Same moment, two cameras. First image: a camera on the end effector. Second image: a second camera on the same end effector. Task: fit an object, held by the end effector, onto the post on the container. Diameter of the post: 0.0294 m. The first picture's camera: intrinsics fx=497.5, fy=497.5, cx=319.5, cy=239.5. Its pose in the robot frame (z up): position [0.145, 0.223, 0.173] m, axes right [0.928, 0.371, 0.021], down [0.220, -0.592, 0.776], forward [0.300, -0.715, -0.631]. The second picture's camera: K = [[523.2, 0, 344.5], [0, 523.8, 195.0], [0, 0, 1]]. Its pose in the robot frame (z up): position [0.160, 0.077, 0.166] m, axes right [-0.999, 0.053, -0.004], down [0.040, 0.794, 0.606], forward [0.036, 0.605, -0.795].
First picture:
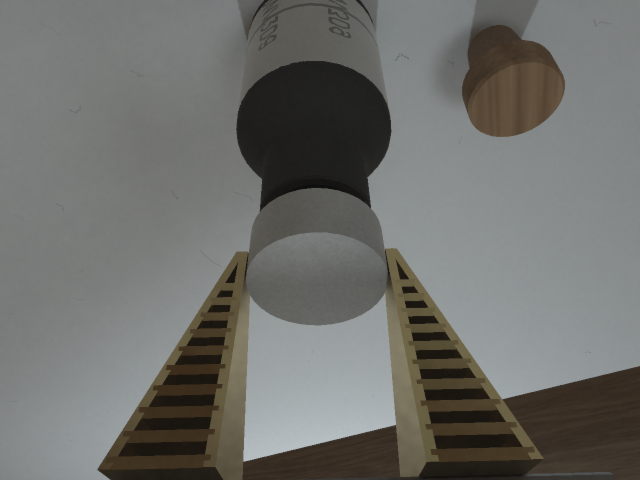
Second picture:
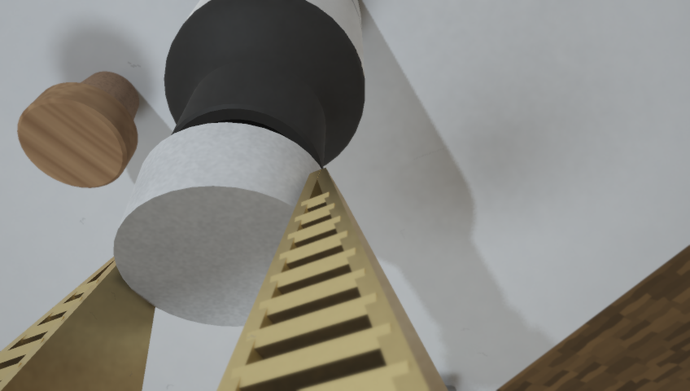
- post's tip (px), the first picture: (315, 217)
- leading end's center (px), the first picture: (316, 238)
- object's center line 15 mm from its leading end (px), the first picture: (317, 283)
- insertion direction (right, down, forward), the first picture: [-0.02, -0.78, 0.63]
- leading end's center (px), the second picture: (236, 199)
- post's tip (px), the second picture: (243, 176)
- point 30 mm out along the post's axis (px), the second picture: (210, 299)
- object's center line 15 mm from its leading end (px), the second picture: (226, 265)
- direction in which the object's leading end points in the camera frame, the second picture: [-0.05, -0.68, 0.73]
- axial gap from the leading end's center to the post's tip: 7.0 mm
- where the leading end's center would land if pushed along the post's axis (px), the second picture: (243, 176)
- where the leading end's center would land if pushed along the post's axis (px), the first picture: (316, 217)
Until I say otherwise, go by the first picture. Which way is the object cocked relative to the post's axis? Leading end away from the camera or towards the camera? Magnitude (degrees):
away, 6°
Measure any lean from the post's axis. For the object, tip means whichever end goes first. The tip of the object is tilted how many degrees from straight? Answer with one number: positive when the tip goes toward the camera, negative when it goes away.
-6°
